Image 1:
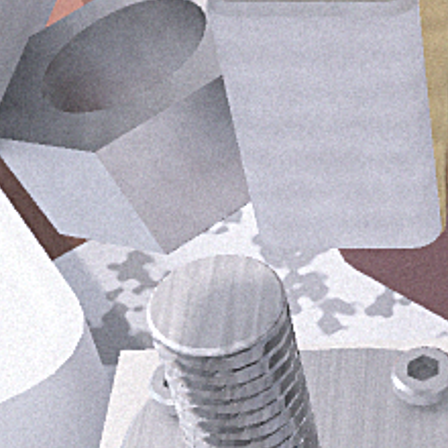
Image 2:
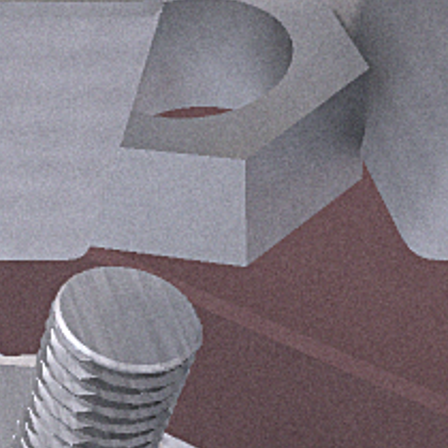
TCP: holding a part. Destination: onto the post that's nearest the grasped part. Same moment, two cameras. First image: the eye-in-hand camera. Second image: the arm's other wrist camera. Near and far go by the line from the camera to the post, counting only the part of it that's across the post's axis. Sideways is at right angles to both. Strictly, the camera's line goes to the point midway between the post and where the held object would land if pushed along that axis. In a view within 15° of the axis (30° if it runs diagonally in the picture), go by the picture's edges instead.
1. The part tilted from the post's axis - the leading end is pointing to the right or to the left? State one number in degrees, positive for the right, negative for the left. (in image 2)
+15
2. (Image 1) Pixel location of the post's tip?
(215,300)
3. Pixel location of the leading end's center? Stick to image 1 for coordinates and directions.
(190,157)
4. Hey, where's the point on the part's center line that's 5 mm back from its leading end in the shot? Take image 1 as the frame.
(152,97)
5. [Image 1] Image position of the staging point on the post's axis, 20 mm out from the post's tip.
(154,73)
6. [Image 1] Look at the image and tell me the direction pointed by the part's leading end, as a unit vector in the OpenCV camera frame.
[0.28, 0.67, 0.69]
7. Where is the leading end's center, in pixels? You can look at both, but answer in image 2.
(194,164)
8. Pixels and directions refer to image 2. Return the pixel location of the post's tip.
(128,314)
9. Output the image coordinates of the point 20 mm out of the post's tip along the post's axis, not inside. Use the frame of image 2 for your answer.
(210,76)
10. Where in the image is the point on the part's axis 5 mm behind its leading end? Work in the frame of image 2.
(192,102)
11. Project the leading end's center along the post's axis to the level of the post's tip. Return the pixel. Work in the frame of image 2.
(141,315)
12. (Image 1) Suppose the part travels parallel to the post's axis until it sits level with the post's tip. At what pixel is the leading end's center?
(228,300)
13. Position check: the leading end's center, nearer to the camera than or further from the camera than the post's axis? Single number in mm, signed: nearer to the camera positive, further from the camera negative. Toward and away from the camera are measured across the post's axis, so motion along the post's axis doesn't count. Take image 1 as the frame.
0
